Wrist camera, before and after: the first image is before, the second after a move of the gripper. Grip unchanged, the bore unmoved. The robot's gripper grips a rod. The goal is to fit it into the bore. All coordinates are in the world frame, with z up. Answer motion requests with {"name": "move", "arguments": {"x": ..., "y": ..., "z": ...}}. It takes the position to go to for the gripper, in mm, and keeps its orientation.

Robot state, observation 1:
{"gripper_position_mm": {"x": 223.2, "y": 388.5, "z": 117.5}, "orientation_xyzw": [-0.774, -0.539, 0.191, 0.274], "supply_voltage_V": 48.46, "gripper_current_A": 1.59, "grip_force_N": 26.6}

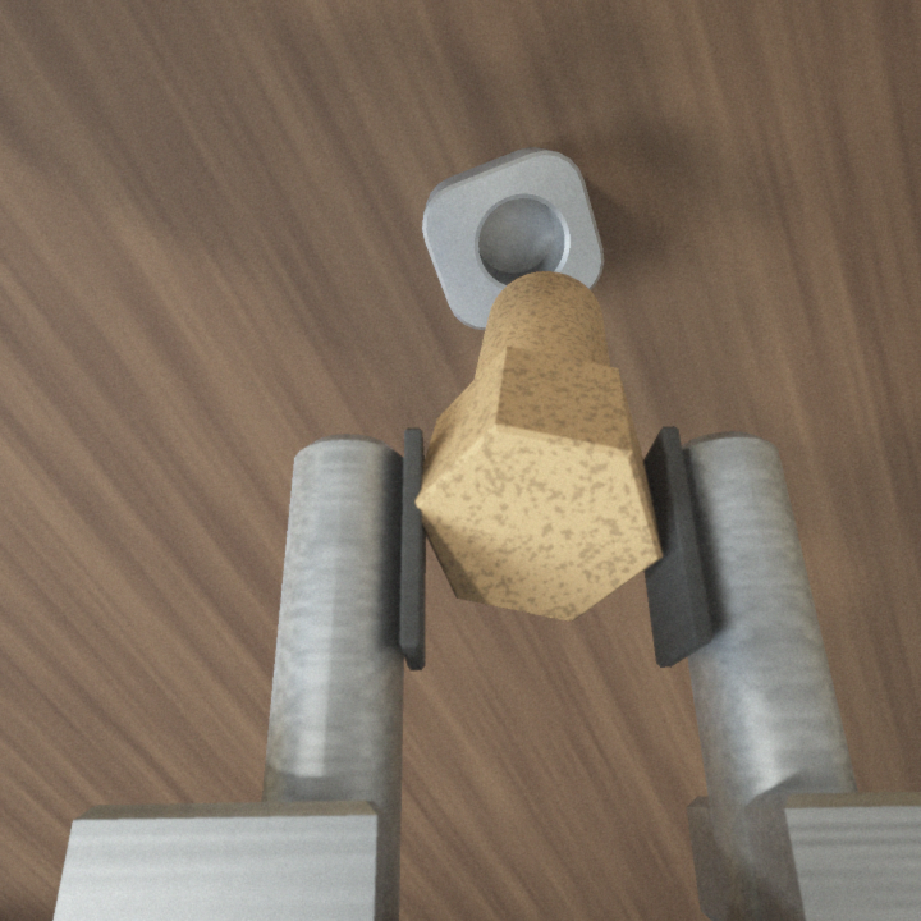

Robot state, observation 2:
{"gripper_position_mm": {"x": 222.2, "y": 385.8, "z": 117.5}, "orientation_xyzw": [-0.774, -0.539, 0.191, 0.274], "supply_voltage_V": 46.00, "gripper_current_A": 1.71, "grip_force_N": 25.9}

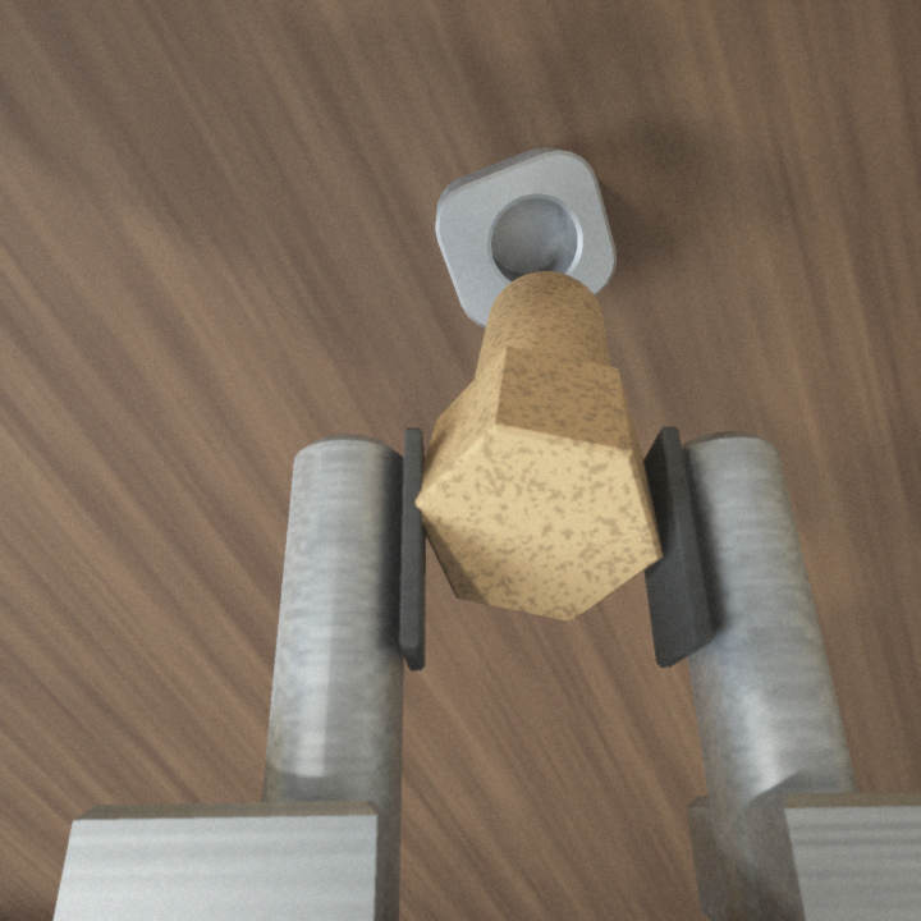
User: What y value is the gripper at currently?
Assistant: 385.8 mm
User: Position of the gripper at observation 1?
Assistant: {"x": 223.2, "y": 388.5, "z": 117.5}
